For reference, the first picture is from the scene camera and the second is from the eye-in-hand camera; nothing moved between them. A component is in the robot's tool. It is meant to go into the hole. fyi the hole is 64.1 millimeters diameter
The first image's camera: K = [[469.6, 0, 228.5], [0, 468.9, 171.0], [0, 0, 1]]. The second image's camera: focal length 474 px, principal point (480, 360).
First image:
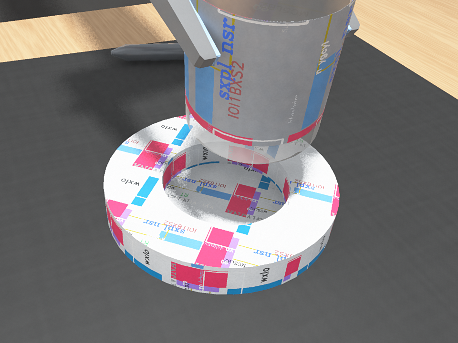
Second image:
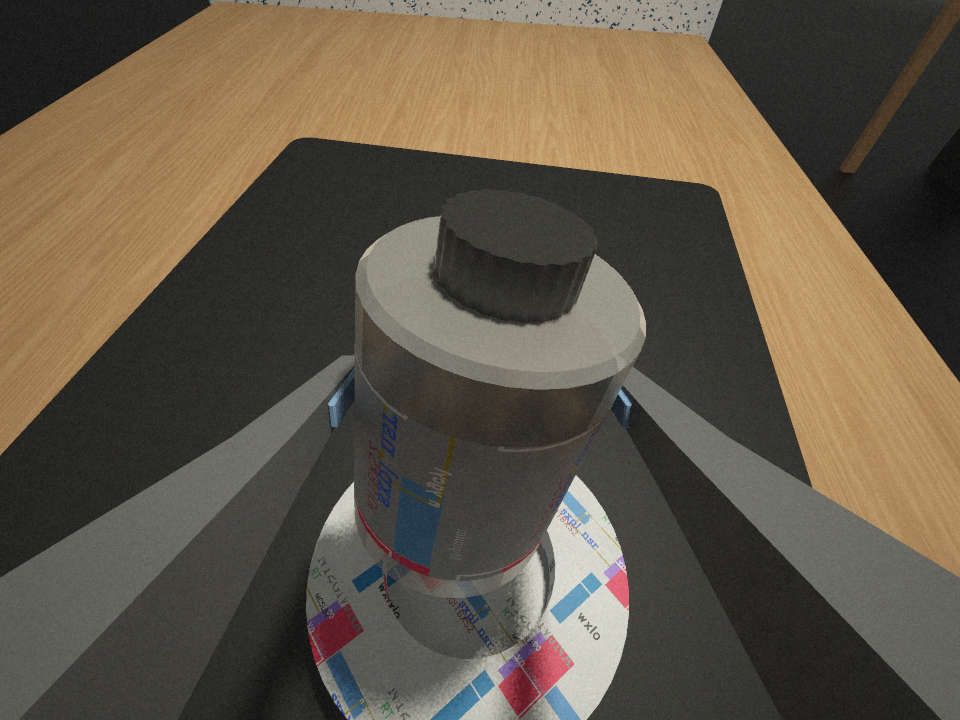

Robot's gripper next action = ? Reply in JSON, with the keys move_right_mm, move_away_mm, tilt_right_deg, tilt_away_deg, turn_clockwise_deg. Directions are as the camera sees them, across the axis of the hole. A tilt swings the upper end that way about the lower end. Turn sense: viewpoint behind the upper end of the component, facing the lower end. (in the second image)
{"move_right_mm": 7.0, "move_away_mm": -4.9, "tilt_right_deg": -8, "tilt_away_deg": -8, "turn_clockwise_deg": 0}
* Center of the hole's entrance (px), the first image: (226, 179)
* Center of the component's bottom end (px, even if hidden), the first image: (252, 116)
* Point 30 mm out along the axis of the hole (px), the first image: (231, 129)
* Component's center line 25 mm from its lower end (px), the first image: (258, 72)
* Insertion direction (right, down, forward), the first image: [-0.08, 0.77, 0.63]
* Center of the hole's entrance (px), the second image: (469, 558)
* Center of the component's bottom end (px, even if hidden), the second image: (450, 503)
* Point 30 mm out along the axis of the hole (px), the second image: (471, 528)
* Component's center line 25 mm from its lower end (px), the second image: (462, 456)
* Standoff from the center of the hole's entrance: 37.4 mm
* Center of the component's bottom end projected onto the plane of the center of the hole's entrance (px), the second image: (451, 544)
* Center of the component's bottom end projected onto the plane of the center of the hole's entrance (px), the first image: (243, 179)
